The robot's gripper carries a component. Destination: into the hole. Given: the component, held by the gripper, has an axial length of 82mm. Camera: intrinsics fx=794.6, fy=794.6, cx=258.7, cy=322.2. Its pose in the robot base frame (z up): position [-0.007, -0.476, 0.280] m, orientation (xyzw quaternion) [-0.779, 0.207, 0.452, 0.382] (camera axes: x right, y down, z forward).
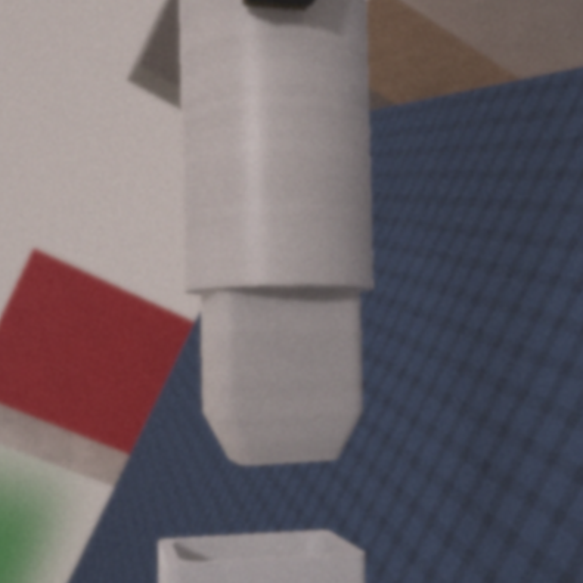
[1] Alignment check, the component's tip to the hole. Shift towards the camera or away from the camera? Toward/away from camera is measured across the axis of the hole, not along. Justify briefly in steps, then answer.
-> Tip at (282, 458), hole at (256, 546)
Gap along the axis ≈ 10.7 mm
Pushed straight in, it lands at (284, 540)
Its miss has a component of 4.9 px away from the camera
Scale that way ≈ 1.57 px/mm
Offset = 4.9 / 1.57 = 3.1 mm
So: Towards
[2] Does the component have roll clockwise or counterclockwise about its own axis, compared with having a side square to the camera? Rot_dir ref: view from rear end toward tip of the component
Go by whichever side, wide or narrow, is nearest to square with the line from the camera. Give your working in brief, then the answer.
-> Across its tip, its midline runs from (233, 461) to (329, 455)
Square to the camera, that would run from (232, 459) to (333, 457)
So it's rolled about 18° counterclockwise
So: Counterclockwise
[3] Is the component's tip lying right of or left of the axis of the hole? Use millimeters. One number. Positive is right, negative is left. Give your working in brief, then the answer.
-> Tip at (282, 458), hole at (256, 546)
Gap along the axis ≈ 10.7 mm
Pushed straight in, it lands at (284, 540)
Its miss has a component of 27.7 px right
Scale that way ≈ 7.77 px/mm
Offset = 27.7 / 7.77 = 3.6 mm
So: 3.6
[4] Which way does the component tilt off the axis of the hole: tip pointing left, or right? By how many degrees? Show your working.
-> Tip at (282, 458)
50 mm back along its center line: (274, 81)
If it were straight, that would be at (276, 88)
The difference has a component of 1.3 px left
At about 7.42 px/mm, that's 1.3 / 7.42 = 0.2 mm
Its rear end leans asin(0.2 / 50) = 0° that way
So: 0 degrees
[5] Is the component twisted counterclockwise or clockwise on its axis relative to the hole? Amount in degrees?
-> Counterclockwise, 4 degrees
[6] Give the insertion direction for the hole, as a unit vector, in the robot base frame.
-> [-0.62, -0.68, -0.40]
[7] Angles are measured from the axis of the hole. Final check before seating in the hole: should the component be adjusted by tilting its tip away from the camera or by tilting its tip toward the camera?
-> It should be adjusted by tilting its tip 3° toward the camera.
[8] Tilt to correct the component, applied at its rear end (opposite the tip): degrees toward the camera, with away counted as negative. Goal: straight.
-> -3°
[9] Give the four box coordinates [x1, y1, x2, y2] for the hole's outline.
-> [169, 532, 351, 562]
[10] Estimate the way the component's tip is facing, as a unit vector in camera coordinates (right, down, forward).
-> [0.02, 1.00, -0.03]
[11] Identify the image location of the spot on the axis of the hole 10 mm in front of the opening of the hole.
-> (255, 466)
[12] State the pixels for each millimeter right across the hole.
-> 7.9
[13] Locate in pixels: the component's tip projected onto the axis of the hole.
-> (255, 461)
